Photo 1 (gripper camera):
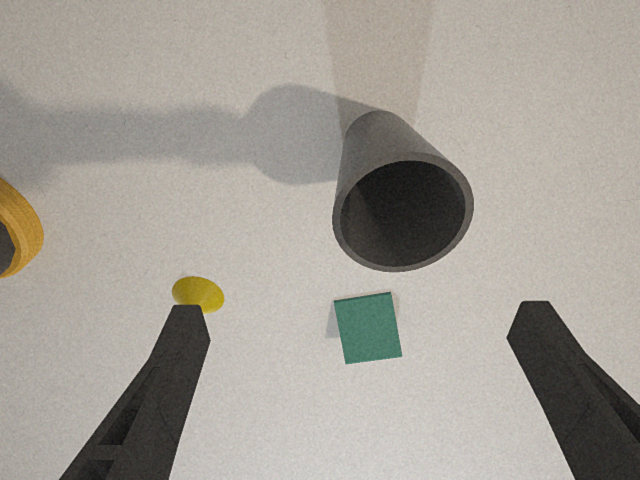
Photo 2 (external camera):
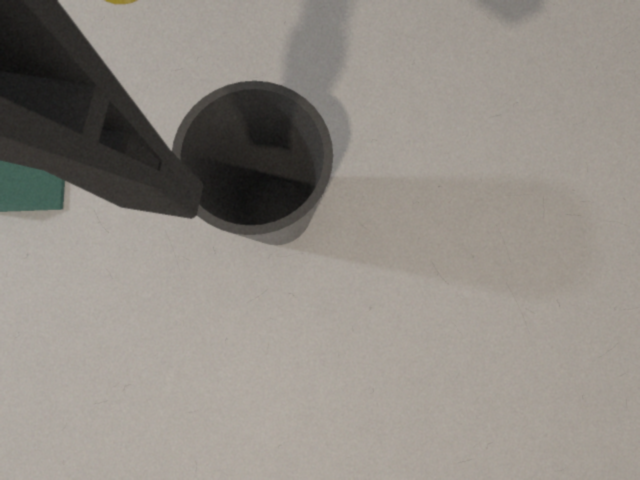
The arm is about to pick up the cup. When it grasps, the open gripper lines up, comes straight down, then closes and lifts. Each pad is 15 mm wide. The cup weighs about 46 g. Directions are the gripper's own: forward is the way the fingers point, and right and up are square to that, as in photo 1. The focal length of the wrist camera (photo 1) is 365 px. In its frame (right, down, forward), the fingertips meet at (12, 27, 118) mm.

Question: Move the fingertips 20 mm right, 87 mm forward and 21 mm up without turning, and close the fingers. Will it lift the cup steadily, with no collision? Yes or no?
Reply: Yes
